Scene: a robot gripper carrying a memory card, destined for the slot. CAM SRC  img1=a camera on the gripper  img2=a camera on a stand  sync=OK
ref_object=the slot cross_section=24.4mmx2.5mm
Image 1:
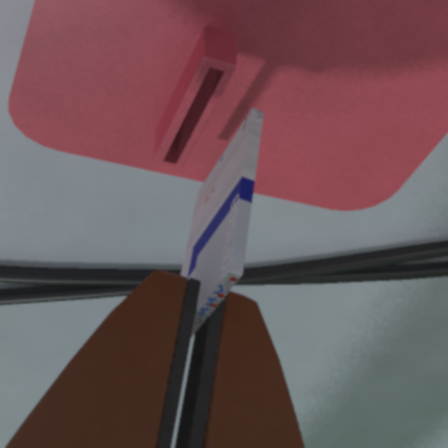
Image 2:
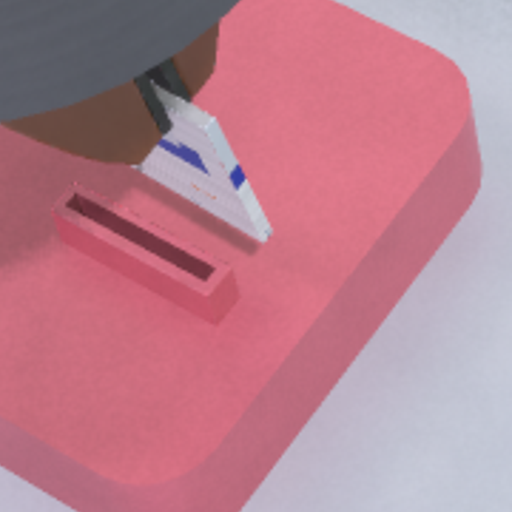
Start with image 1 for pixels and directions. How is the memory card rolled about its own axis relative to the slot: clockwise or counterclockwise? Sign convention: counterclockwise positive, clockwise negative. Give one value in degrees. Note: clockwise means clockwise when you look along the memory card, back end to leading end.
-2

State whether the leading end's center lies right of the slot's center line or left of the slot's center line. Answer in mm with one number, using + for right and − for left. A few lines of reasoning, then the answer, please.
Leading end at [229, 153], slot at [192, 118]
Gap along the axis ≈ 1.6 mm
Pushed straight in, it lands at [229, 146]
Its miss has a component of 38.1 px right
Scale that way ≈ 5.87 px/mm
Offset = 38.1 / 5.87 = 6.5 mm
=> 6.5

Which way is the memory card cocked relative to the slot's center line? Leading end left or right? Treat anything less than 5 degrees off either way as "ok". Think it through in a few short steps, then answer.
Leading end at [229, 153]
30 mm back along its center line: [203, 304]
If it were straight, that would be at [228, 310]
The difference has a component of 26.2 px left
At about 7.03 px/mm, that's 26.2 / 7.03 = 3.7 mm
Its back end leans asin(3.7 / 30) = 7° that way, so its leading end points right
=> Right

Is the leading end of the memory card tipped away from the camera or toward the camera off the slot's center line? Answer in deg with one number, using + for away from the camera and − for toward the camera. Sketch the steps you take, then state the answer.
If it were straight, the memory card would be seen about 49° from end-on
It's seen about 47° from end-on
Its back end leans 49 - 47 = 2° toward the camera, so its leading end points away from the camera
=> 2

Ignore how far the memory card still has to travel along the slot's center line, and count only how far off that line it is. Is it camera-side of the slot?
No.

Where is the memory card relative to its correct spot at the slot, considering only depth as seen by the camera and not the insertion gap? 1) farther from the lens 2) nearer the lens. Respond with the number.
1
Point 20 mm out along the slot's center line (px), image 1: [186, 216]
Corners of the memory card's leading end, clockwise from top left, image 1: [252, 106], [264, 111], [208, 194], [198, 190]
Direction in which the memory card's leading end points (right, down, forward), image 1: [0.01, -0.65, 0.76]
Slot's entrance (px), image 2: [139, 236]
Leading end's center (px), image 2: [200, 198]
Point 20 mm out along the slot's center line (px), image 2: [112, 152]
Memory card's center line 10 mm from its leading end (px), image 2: [181, 163]
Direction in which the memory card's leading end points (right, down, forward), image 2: [0.16, 0.58, 0.80]
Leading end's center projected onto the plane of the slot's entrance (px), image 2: [202, 205]

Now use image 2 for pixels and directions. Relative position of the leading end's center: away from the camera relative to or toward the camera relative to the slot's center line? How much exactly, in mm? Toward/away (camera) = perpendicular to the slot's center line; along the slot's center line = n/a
1.7 mm away

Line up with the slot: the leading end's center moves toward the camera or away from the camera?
Toward

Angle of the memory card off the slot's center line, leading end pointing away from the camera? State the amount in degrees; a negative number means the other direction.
4
